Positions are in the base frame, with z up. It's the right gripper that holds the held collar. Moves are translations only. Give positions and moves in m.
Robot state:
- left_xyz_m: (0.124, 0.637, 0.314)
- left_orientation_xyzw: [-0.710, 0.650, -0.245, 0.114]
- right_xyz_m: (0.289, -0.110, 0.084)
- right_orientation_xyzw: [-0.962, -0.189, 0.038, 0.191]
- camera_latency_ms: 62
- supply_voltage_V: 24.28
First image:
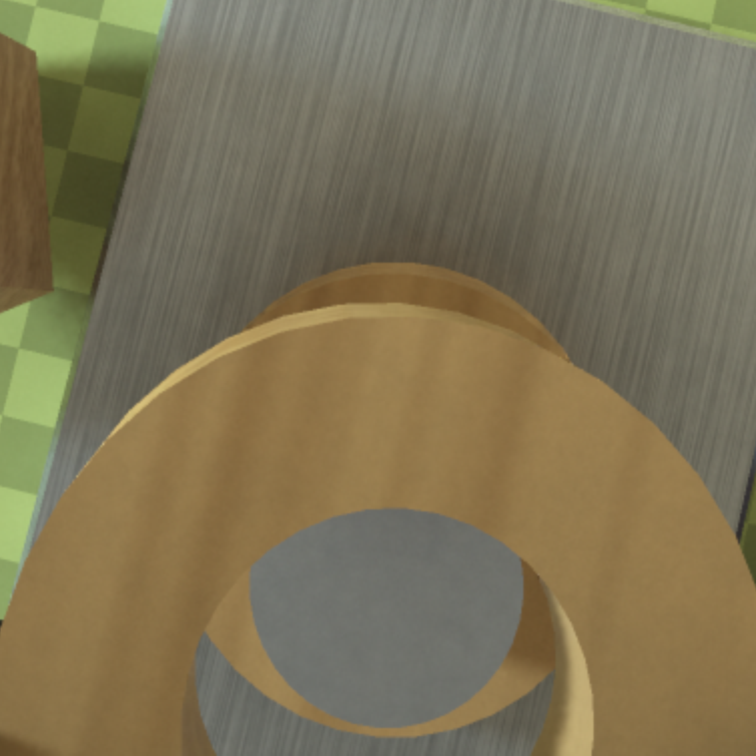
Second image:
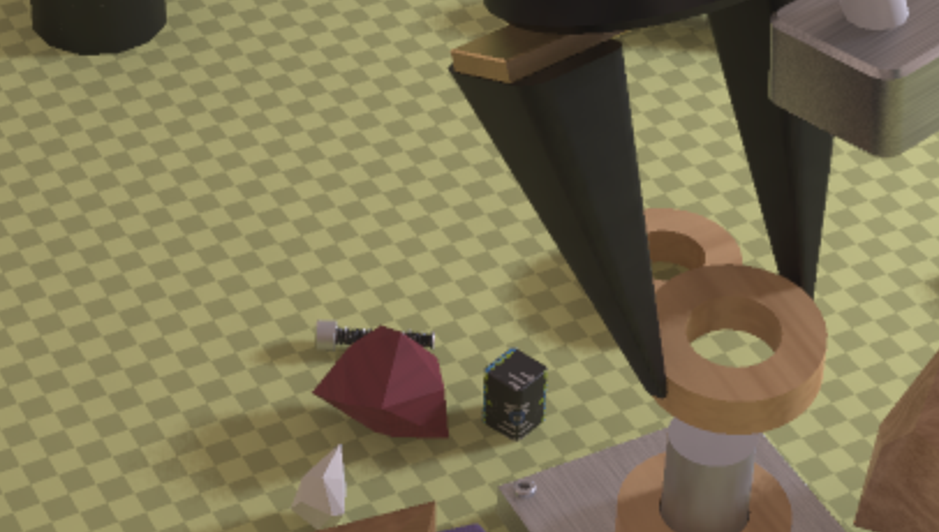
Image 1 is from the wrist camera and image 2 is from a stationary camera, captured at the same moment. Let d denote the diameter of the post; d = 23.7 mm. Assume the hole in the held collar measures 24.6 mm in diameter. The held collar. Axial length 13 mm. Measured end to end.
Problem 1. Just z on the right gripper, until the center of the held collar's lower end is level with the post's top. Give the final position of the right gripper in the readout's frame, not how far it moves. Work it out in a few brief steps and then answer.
Now at (0.289, -0.110, 0.084)
Move by (0.000, 0.000, -0.027)
x: 0.289 + 0.000 = 0.289
y: -0.110 + 0.000 = -0.110
z: 0.084 - 0.027 = 0.057
So: (0.289, -0.110, 0.057)
